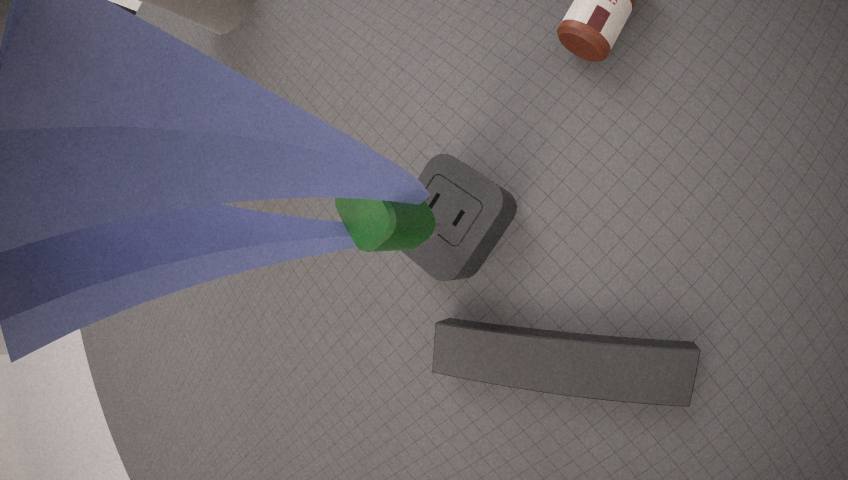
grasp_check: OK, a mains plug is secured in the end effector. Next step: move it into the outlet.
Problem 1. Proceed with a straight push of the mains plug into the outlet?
No. Tilt the mains plug's tail end 3.2° toward the top of the picture, pivoting on its leading end. Twist it 21.1° anticlockwise, as seen from its tail end. Move the mains plug 4 mm toward the top of the picture and 1 mm nearer to the camera. Then guide it straight in.

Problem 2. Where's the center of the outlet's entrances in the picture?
(446, 209)

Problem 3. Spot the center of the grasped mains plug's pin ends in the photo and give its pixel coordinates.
(431, 216)

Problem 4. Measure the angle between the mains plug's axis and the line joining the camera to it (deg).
28.6

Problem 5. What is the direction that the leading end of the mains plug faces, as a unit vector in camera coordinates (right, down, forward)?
[0.49, 0.00, 0.87]

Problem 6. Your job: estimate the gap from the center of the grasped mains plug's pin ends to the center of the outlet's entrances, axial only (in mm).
9

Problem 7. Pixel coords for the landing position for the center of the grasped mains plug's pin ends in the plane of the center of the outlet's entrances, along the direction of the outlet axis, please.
(442, 218)

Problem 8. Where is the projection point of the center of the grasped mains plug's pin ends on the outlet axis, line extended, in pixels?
(435, 206)

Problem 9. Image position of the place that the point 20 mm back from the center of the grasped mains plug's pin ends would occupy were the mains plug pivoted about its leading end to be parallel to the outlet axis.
(403, 209)
